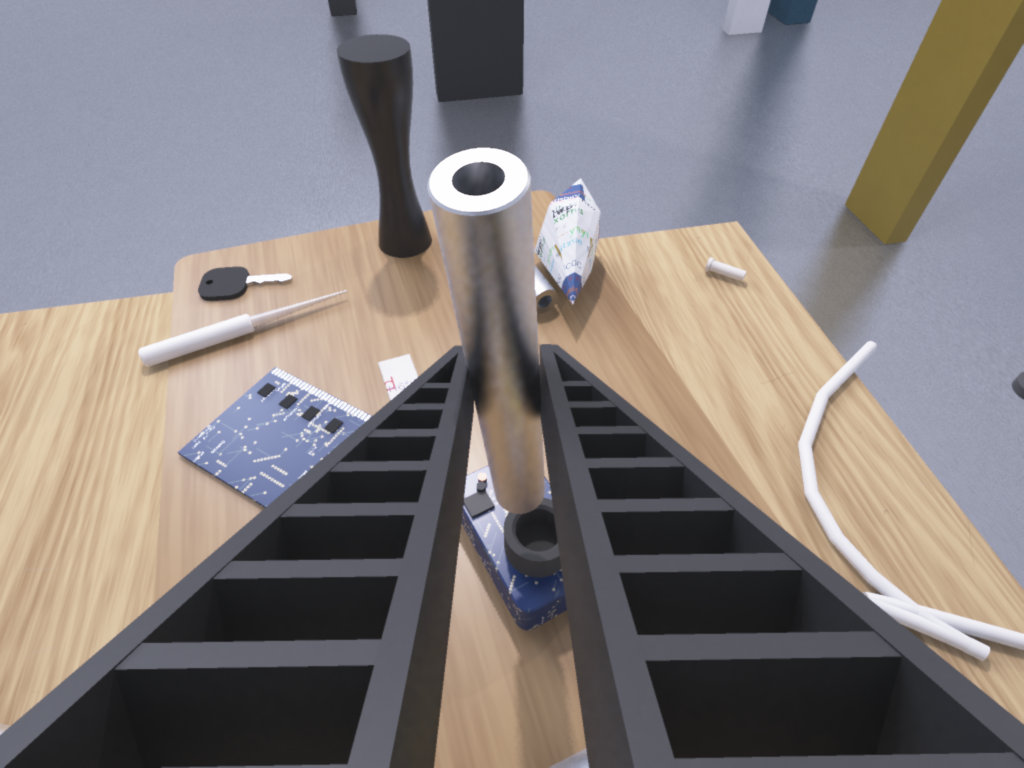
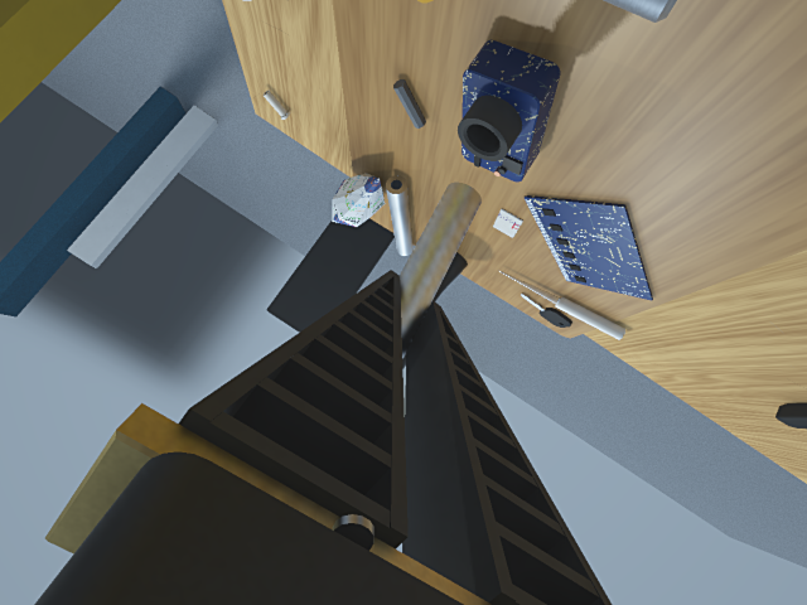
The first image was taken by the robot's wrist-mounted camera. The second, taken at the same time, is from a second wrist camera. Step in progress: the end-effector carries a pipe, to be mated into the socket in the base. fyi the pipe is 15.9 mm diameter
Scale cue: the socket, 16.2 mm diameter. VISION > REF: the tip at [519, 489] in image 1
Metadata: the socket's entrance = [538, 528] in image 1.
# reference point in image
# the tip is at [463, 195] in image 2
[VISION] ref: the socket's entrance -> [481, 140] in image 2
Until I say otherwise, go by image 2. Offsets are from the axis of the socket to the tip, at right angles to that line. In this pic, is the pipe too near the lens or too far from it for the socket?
Too far

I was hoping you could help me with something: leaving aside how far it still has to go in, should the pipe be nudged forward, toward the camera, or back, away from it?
forward
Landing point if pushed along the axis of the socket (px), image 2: [493, 150]
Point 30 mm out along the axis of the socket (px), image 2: [445, 194]
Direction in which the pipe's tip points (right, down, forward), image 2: [0.44, -0.84, 0.32]

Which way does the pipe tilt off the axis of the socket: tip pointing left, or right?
Left

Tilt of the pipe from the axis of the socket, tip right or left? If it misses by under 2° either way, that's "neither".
Left

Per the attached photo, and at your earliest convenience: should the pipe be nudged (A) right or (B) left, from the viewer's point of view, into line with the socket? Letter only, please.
B
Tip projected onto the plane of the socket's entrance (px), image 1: [519, 527]
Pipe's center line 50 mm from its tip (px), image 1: [508, 406]
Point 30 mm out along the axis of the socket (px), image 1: [541, 481]
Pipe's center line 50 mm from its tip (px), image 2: [412, 295]
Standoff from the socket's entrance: 25 mm
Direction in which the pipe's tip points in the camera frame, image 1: [0.07, 0.56, 0.83]

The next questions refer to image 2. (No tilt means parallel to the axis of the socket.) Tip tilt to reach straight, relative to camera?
6° toward the camera.

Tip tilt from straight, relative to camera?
6° away from the camera.

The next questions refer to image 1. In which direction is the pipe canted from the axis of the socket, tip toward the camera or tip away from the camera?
Away

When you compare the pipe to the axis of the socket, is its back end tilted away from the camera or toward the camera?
Toward
